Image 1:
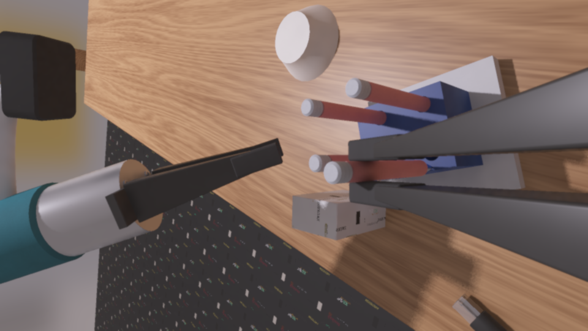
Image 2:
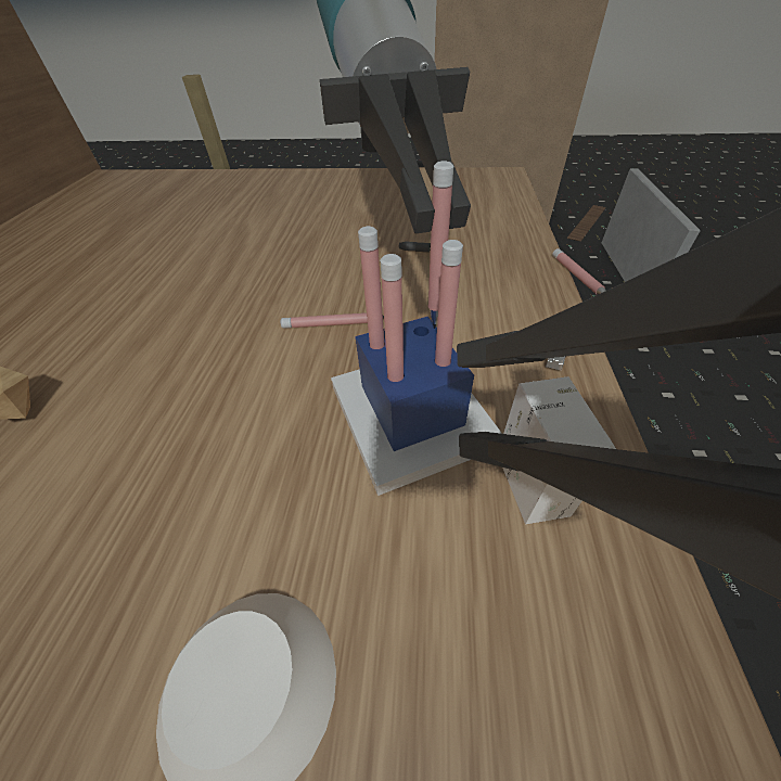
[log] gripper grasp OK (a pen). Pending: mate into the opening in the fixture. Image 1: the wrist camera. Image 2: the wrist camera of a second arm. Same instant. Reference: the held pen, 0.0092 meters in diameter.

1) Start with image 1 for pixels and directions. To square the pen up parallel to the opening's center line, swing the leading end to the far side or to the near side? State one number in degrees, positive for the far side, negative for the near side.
0

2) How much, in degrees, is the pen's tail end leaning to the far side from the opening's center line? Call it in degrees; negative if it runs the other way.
0

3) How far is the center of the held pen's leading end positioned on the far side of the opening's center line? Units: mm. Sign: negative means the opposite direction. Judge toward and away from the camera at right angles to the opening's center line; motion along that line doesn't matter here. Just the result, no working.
-0.6
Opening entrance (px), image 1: [431, 152]
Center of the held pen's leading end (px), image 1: [432, 167]
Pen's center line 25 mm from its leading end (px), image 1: [412, 168]
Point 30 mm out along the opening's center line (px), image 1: [407, 152]
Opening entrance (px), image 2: [421, 331]
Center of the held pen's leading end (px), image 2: [434, 328]
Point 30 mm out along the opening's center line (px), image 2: [422, 290]
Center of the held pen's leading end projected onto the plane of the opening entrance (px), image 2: [434, 328]
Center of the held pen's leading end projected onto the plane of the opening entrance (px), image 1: [432, 167]

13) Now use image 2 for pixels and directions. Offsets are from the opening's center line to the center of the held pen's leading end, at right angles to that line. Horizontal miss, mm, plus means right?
8.3 mm

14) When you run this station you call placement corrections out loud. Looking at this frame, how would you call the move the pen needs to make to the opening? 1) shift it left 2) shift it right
1
